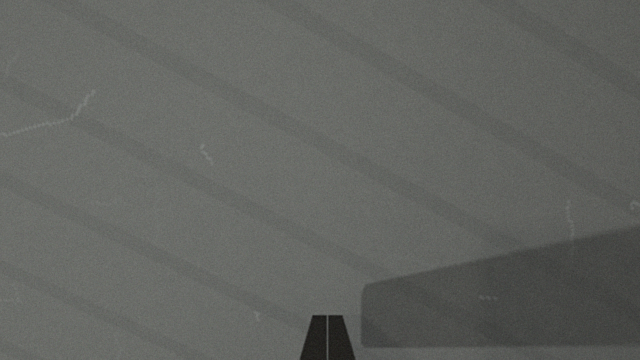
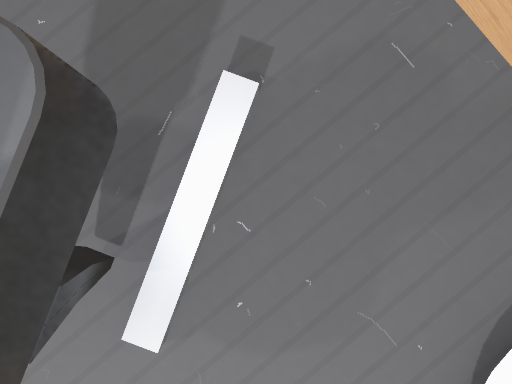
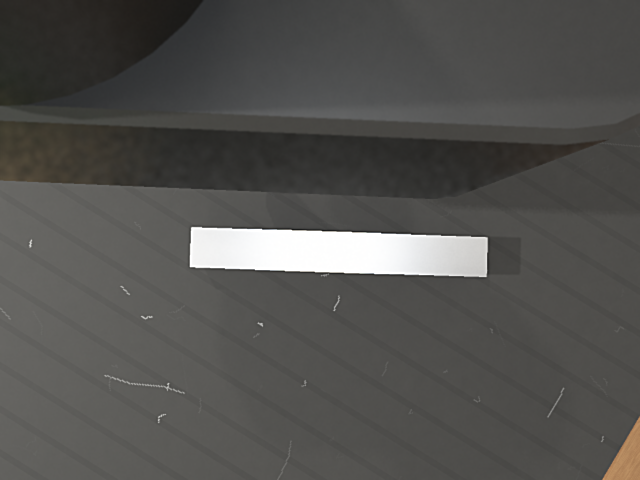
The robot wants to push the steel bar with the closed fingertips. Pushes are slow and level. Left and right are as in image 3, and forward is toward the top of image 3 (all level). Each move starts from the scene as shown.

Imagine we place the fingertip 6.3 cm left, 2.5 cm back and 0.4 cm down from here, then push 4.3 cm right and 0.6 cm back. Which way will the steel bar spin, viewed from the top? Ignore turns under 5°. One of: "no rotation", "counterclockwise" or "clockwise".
no rotation

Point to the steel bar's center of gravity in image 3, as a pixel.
(337, 251)

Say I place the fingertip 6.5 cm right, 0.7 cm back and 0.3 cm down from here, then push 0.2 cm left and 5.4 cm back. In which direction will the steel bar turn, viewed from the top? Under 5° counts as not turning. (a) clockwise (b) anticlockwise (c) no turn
a

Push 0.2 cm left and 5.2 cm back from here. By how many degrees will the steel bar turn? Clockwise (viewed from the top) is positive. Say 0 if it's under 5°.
-23

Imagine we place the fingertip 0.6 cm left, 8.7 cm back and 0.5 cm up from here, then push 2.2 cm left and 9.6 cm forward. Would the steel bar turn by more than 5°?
Yes.

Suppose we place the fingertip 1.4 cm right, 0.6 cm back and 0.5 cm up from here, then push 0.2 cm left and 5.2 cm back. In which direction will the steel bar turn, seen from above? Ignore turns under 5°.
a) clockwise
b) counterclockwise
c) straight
b

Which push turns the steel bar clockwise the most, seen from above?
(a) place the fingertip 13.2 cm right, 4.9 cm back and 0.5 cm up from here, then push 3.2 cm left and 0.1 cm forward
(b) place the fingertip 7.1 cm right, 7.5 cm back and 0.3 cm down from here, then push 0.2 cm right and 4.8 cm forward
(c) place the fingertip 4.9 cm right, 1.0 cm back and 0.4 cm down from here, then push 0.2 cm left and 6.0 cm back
(c)

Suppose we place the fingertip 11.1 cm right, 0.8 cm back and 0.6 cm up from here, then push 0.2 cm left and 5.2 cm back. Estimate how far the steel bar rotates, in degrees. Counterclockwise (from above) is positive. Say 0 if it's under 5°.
-21

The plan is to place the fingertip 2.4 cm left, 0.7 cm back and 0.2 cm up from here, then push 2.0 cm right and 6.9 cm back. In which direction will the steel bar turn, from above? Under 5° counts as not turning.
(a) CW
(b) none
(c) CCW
c

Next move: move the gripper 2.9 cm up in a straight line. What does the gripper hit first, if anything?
Nothing

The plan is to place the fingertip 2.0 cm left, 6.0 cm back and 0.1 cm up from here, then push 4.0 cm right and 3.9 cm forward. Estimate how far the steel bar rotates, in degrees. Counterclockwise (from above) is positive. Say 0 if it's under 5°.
-29

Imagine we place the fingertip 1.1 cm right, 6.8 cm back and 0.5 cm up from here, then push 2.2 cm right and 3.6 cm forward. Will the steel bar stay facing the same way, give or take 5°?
No.
